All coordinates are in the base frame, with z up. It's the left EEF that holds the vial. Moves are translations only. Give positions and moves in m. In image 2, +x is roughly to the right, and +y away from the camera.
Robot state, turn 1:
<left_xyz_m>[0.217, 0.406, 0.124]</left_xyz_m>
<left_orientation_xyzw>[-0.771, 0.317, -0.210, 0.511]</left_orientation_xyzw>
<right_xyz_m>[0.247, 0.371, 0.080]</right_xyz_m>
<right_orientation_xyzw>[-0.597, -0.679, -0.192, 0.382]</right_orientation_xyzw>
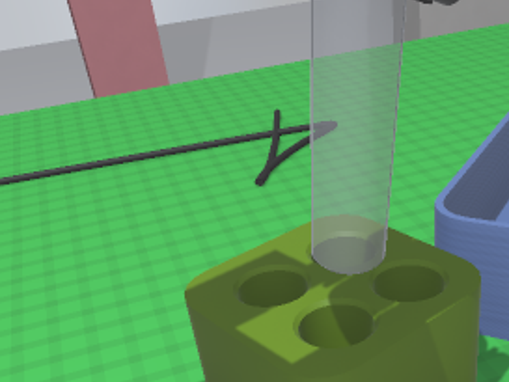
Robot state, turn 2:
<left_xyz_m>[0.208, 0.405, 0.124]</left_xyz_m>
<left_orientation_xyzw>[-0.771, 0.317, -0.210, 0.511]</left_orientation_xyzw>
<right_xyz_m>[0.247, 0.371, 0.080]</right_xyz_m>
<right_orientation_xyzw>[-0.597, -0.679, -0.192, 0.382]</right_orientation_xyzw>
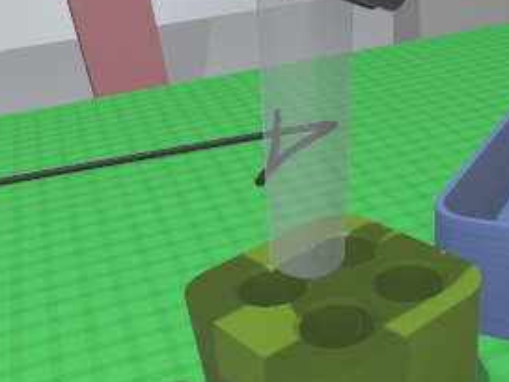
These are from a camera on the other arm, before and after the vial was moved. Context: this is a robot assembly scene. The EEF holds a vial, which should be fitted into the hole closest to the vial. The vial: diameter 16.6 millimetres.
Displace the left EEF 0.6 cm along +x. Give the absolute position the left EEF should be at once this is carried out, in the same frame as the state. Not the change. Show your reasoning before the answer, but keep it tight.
Now at [0.208, 0.405, 0.124]
Move by [0.006, 0.000, 0.000]
x: 0.208 + 0.006 = 0.214
y: 0.405 + 0.000 = 0.405
z: 0.124 + 0.000 = 0.124
=> [0.214, 0.405, 0.124]
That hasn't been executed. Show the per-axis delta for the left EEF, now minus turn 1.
[-0.009, -0.001, 0.000]
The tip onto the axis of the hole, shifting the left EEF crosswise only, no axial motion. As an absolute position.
[0.213, 0.401, 0.124]
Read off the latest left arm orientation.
[-0.771, 0.317, -0.210, 0.511]
